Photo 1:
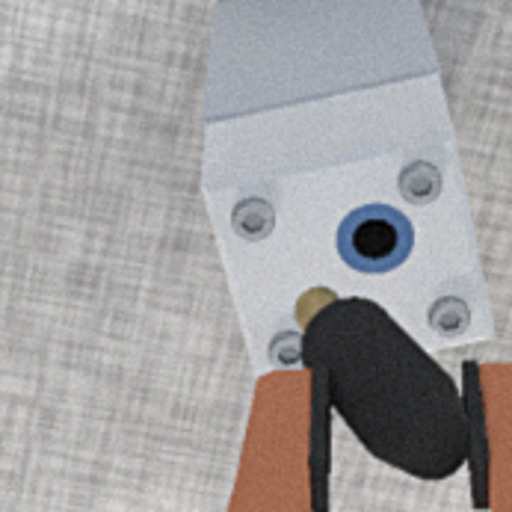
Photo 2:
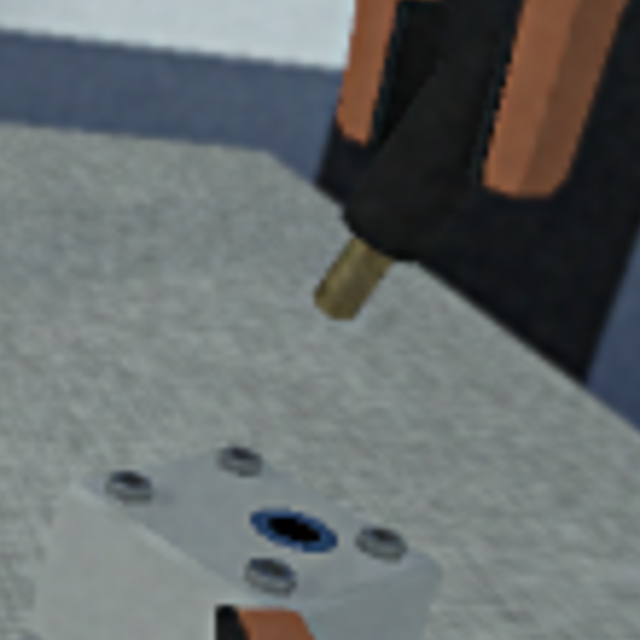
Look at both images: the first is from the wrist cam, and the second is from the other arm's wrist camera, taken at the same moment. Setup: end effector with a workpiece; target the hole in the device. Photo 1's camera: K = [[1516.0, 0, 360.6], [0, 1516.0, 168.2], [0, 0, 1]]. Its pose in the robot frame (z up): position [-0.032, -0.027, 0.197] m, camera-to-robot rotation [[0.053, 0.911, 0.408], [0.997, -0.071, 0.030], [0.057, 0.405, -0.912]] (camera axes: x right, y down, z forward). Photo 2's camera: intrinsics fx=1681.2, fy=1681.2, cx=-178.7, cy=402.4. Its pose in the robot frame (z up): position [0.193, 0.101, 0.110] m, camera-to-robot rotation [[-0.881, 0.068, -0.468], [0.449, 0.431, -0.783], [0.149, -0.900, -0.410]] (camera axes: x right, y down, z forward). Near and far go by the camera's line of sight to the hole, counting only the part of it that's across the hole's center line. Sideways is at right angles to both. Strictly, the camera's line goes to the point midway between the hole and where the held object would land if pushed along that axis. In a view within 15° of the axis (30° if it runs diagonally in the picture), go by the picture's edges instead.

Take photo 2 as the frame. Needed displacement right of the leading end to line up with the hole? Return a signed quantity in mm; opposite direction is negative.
3

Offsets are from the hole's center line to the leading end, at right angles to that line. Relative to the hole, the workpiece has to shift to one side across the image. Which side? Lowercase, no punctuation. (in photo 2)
right

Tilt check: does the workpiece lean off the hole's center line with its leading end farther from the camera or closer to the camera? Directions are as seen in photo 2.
farther

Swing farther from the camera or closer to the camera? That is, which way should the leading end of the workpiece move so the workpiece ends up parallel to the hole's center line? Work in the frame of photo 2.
closer

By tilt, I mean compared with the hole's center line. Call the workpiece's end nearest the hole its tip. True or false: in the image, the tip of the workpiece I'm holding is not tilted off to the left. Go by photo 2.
False

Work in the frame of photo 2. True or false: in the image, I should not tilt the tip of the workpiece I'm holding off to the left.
True

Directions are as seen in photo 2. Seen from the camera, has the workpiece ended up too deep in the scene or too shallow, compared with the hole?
Too deep

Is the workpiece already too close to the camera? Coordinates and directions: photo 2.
No
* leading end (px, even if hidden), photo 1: [315, 306]
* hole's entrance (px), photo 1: [375, 239]
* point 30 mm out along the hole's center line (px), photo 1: [392, 361]
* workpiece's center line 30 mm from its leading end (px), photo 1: [415, 420]
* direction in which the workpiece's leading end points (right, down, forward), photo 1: [-0.34, -0.27, 0.90]
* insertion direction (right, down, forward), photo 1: [-0.06, -0.41, 0.91]
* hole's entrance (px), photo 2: [294, 530]
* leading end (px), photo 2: [330, 310]
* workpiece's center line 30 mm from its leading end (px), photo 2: [482, 90]
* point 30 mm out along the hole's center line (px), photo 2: [367, 290]
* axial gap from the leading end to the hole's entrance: 24 mm
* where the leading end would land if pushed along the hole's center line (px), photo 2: [276, 493]
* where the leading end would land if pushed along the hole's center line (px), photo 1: [309, 213]
